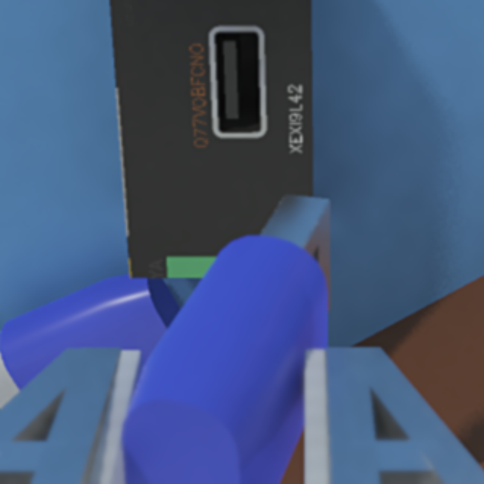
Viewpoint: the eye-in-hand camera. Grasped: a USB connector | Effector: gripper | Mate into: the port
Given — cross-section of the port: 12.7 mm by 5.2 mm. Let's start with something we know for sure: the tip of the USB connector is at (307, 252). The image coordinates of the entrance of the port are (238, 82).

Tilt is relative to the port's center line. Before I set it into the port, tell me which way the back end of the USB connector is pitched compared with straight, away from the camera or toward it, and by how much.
Away from the camera by 2°
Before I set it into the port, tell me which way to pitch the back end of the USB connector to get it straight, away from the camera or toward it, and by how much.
Toward the camera by 2°
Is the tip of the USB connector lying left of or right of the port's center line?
right
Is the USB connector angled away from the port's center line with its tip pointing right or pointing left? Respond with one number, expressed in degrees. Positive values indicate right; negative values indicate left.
+15
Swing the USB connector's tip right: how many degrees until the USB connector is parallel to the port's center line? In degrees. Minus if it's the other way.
-15
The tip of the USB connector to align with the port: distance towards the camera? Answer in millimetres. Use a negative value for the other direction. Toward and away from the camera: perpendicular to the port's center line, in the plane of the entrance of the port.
+5.4
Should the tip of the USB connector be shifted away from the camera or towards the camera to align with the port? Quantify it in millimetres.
towards, 5.4 mm
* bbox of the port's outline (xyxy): [213, 30, 261, 133]
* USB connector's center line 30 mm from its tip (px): (202, 444)
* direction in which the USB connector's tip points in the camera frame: [0.26, -0.37, 0.89]
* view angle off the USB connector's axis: 32 degrees
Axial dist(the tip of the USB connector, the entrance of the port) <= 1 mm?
no
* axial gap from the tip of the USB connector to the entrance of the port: 30.9 mm
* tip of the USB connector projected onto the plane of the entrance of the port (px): (306, 130)
